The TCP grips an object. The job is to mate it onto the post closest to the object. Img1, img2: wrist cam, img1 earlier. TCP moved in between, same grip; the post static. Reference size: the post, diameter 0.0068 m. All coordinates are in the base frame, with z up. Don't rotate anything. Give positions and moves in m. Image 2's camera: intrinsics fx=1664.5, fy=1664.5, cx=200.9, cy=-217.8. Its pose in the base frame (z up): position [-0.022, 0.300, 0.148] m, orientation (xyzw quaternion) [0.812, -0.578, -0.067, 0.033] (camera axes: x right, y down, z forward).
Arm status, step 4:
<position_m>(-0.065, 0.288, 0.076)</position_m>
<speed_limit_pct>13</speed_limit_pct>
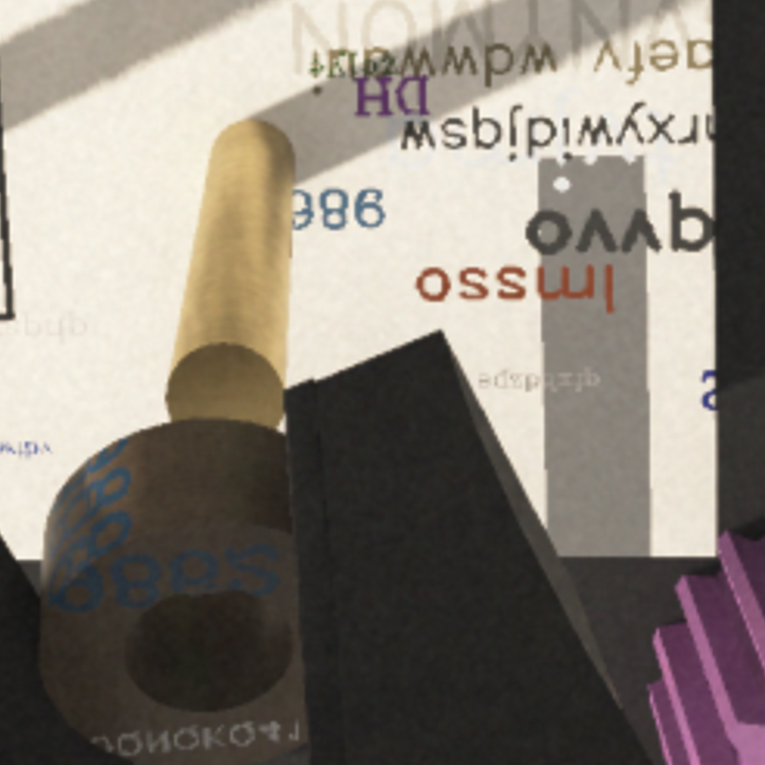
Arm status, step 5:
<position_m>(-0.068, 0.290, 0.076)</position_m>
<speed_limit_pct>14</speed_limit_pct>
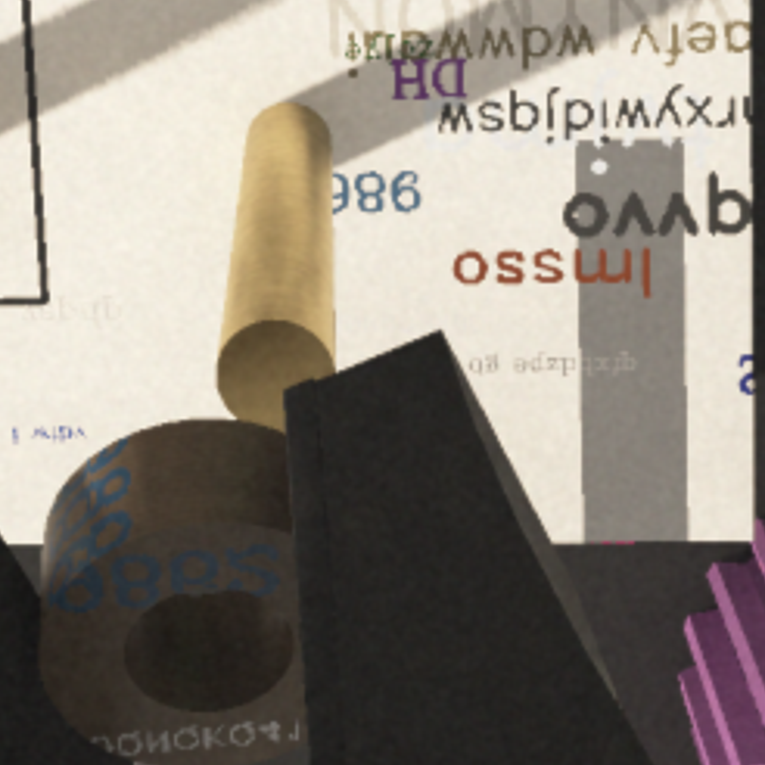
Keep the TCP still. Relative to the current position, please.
(0.000, 0.000, 0.000)

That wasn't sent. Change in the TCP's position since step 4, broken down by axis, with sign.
(-0.003, 0.002, 0.000)
